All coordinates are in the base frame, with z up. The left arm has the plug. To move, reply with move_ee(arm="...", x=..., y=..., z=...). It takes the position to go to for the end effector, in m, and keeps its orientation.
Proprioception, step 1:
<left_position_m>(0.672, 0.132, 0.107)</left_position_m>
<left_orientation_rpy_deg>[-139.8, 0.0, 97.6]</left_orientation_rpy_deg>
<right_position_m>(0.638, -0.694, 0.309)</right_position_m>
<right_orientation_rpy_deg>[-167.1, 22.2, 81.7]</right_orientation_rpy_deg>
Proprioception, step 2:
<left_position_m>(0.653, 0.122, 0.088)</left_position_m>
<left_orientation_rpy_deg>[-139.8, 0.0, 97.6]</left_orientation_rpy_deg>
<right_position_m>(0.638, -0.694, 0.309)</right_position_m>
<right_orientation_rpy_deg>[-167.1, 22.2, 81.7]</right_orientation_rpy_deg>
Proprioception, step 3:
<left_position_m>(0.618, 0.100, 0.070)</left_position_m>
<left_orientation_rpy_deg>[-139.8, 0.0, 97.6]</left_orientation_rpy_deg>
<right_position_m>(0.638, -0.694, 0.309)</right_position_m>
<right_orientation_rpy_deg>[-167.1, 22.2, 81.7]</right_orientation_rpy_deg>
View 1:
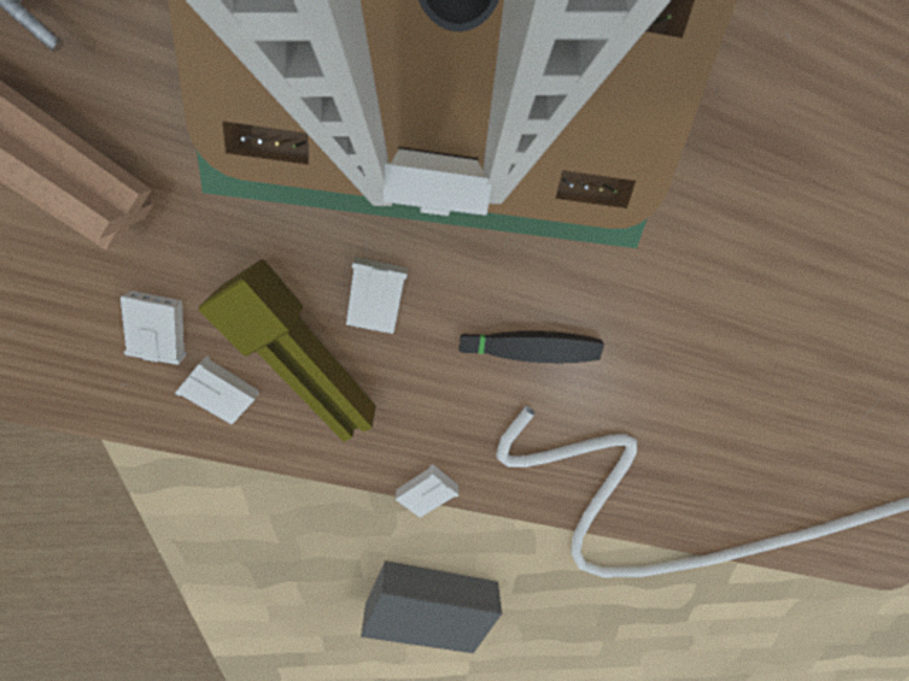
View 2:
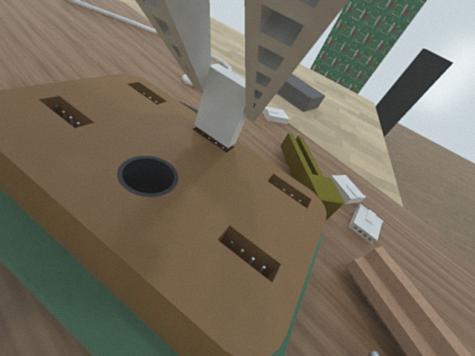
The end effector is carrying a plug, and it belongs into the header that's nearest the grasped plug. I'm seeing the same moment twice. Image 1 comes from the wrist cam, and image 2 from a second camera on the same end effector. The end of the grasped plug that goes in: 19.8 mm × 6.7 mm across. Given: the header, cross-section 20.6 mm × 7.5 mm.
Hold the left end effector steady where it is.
move_ee(arm="left", x=0.618, y=0.100, z=0.070)
